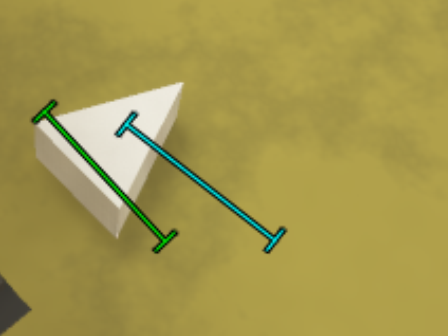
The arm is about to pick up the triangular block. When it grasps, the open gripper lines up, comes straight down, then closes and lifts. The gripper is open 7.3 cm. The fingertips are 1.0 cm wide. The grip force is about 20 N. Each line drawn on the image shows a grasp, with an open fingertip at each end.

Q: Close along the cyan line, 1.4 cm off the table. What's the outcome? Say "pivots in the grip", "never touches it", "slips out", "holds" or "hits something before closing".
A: hits something before closing
